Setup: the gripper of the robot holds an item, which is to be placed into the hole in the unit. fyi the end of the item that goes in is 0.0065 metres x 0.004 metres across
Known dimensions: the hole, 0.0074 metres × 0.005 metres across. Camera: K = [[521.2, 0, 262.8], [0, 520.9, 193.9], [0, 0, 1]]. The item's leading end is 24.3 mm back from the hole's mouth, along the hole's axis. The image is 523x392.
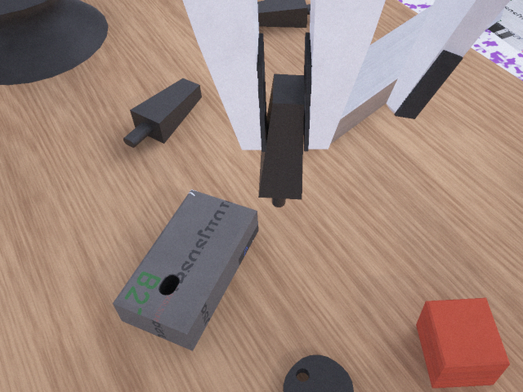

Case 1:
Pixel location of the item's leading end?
(278, 199)

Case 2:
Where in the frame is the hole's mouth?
(169, 284)

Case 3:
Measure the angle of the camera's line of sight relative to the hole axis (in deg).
32.7

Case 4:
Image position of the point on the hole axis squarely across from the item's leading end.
(154, 239)

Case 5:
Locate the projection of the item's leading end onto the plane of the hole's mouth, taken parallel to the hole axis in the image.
(279, 246)

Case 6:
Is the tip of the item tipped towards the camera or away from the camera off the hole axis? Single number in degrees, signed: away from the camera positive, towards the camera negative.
4.3

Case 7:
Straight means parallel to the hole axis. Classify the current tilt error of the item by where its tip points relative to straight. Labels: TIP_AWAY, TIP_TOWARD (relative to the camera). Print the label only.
TIP_AWAY

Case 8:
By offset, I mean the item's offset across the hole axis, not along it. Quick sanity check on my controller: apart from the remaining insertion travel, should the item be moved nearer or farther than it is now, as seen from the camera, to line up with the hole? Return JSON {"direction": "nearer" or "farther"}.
{"direction": "nearer"}

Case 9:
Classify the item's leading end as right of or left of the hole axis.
Right

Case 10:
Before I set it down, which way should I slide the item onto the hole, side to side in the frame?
Left

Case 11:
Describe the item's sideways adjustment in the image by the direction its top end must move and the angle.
Left, 3.0°

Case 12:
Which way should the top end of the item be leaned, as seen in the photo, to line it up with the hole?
Left

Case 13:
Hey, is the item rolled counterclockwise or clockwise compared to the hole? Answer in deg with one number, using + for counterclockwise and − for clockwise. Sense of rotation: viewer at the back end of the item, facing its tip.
21.3

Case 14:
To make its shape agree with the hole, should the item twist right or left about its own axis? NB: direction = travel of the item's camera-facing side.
Left
